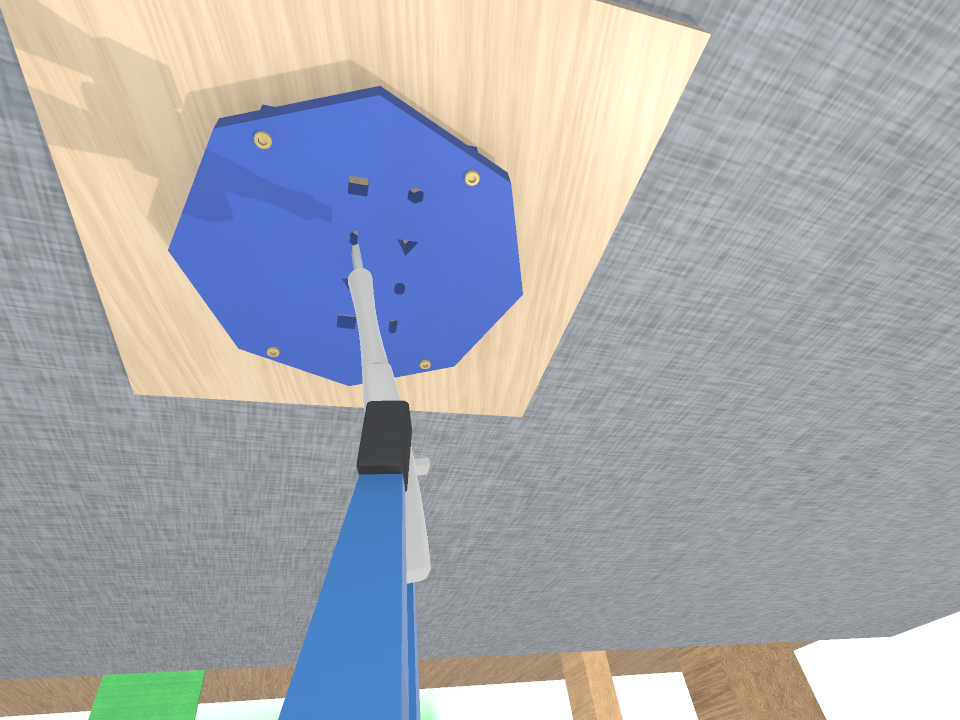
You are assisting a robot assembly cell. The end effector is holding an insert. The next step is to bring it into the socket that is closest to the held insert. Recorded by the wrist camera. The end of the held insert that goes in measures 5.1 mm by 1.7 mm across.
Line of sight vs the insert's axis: 38.5°
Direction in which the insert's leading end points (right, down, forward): [-0.26, -0.76, 0.60]
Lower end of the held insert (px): (354, 250)
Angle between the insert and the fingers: 15.2°
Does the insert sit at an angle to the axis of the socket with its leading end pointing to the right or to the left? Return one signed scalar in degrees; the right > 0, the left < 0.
-9.0
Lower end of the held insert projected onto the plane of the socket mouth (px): (356, 226)
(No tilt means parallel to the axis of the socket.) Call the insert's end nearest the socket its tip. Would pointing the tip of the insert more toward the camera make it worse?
Yes
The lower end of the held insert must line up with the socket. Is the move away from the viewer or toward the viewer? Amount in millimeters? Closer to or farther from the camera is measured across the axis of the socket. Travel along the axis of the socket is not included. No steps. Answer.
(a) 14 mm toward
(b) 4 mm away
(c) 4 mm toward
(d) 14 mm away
b
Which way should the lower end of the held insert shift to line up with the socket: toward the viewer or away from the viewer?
Away
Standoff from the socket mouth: 12 mm
